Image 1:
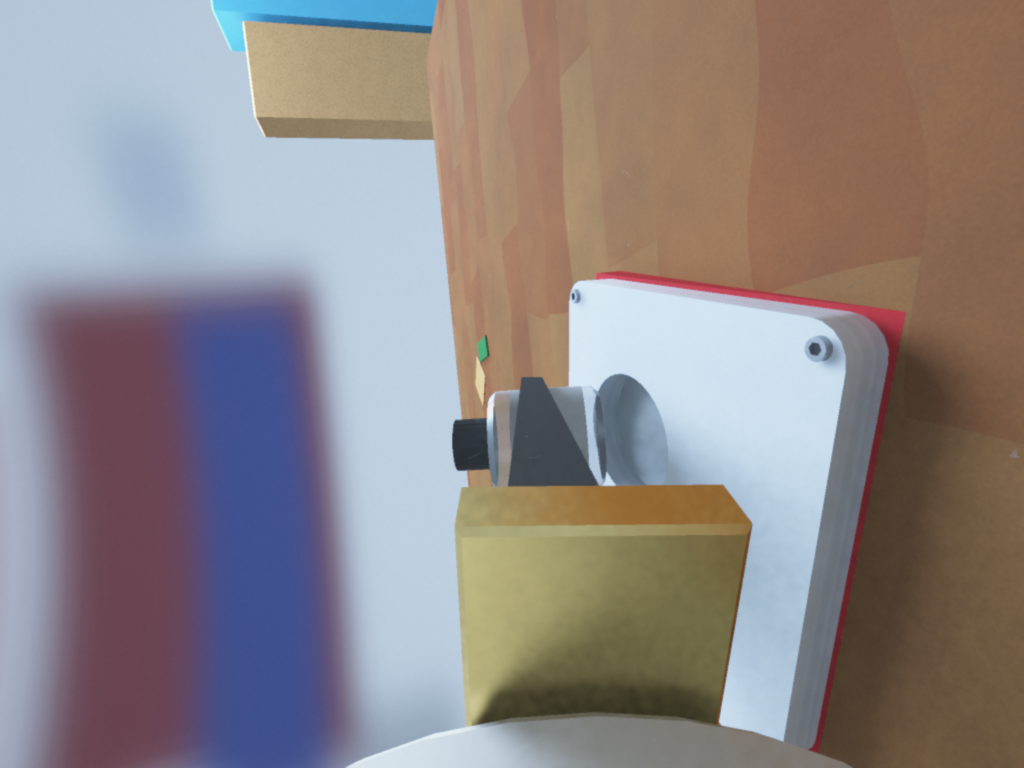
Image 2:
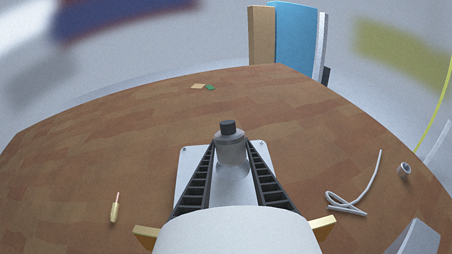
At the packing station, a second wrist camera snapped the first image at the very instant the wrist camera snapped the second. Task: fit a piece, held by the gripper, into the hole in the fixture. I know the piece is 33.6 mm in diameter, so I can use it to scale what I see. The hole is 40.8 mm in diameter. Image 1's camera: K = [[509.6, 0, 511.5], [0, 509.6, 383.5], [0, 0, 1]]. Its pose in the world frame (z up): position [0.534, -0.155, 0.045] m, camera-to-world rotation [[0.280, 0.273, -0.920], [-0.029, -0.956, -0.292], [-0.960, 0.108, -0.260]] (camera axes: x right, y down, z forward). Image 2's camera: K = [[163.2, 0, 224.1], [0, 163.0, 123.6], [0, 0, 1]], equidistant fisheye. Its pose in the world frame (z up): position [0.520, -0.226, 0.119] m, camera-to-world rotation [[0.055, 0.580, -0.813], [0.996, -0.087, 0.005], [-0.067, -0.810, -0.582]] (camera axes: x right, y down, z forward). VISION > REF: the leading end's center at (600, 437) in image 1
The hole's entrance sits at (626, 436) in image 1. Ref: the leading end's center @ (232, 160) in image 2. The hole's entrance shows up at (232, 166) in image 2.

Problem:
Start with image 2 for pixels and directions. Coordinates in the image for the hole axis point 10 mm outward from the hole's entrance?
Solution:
(232, 161)
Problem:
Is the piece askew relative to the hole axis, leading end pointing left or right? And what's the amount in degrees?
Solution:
right, 5°
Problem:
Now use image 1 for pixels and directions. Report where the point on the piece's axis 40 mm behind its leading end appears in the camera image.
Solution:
(477, 444)
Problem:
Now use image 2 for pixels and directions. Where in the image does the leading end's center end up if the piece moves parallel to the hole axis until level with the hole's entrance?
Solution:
(232, 164)
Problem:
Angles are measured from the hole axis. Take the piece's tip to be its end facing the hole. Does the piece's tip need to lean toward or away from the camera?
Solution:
It needs to lean away from the camera.
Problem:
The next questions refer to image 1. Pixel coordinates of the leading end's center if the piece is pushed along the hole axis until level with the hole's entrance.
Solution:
(620, 432)
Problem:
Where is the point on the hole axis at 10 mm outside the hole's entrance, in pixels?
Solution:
(599, 442)
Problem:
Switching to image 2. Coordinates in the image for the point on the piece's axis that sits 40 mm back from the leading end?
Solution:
(228, 128)
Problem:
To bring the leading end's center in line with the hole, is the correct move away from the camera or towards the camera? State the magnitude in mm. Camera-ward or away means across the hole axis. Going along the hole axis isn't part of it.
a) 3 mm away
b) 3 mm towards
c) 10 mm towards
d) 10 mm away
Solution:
b
